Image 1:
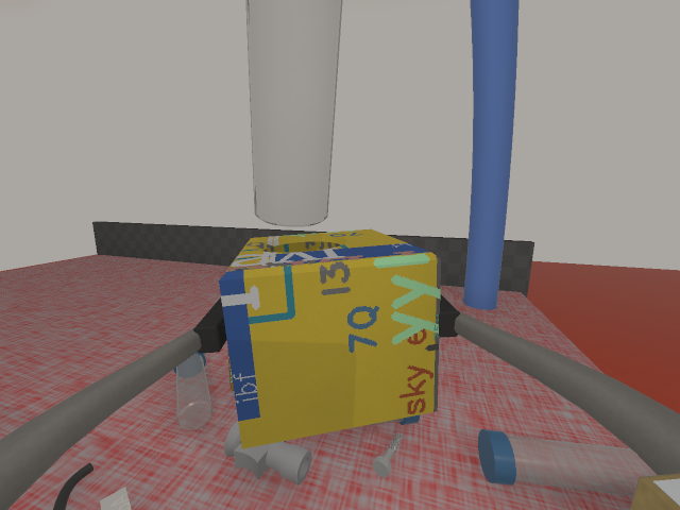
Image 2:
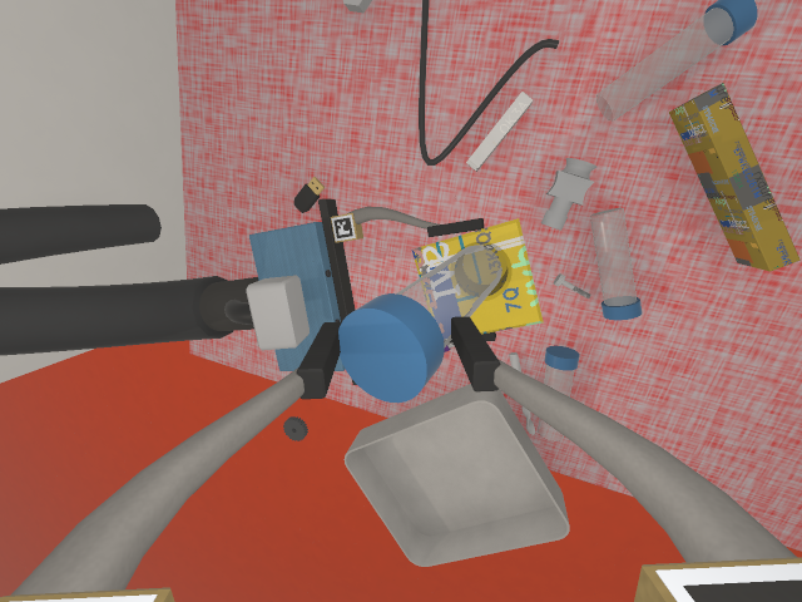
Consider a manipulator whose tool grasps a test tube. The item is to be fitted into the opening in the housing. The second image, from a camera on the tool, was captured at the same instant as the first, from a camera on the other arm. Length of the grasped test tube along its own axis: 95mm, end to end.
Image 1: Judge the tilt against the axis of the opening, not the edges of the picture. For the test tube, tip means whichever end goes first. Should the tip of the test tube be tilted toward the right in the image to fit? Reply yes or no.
yes

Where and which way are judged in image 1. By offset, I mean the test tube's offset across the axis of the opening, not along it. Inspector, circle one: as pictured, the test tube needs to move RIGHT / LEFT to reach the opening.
Right

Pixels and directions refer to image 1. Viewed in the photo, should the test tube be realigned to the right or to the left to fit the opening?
Right

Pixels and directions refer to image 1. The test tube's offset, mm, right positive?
-3 mm

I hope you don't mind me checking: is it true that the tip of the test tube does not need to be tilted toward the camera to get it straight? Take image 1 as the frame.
No

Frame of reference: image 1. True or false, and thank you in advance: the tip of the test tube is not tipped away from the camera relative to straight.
False
